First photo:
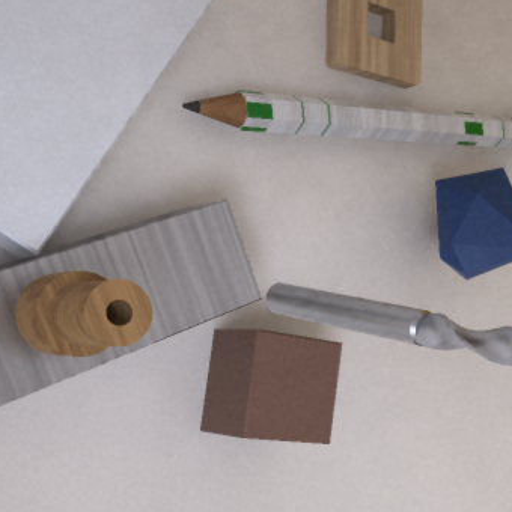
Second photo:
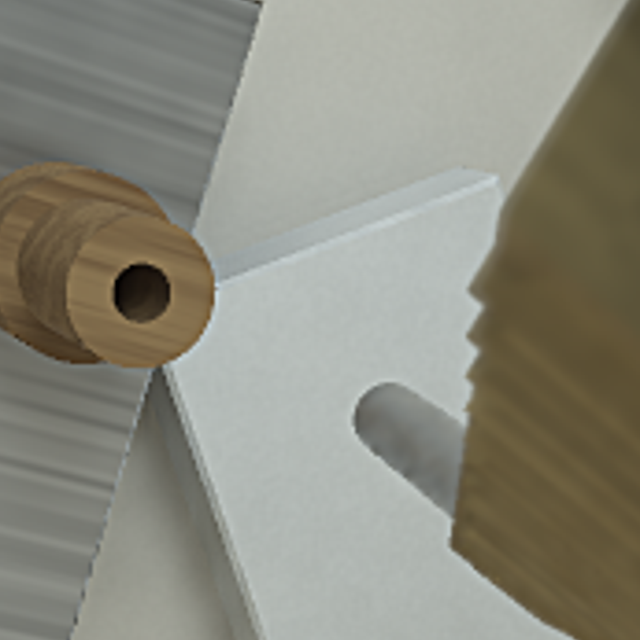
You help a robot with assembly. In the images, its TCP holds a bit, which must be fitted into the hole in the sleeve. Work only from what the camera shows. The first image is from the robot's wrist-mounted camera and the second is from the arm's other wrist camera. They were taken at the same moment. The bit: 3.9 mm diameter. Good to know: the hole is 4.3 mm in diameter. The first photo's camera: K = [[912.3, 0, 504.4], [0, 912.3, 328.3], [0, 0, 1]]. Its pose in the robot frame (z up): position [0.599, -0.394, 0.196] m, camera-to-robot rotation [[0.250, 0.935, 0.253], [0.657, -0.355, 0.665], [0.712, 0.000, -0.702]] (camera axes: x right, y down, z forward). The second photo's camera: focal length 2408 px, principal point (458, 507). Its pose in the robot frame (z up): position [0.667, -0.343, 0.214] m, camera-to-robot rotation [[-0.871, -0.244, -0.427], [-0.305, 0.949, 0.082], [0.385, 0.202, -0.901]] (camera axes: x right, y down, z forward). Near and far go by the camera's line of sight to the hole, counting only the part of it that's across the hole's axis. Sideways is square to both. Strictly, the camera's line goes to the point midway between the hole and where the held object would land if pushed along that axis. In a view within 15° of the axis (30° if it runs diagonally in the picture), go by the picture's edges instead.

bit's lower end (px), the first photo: (277, 297)
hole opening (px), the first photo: (119, 312)
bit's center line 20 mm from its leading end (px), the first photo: (385, 320)
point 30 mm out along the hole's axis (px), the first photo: (210, 310)
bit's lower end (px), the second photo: (388, 417)
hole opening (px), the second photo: (141, 293)
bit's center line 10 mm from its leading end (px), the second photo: (427, 447)
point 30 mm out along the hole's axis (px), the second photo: (276, 353)
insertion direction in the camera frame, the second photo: [-0.39, -0.20, 0.90]
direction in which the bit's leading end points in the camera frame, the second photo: [-0.23, -0.18, 0.96]
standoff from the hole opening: 47 mm
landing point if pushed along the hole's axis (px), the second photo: (152, 308)
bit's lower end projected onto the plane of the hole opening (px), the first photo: (121, 304)

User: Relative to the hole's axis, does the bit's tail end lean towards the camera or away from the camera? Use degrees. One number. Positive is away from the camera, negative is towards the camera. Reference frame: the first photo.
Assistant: 4

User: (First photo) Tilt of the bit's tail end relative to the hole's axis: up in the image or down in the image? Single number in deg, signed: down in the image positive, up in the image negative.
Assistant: 9

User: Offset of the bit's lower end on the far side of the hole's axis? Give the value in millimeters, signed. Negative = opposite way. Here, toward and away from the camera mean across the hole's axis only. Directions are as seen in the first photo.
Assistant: 0

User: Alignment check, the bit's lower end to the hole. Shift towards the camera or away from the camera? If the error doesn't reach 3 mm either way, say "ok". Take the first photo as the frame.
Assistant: ok
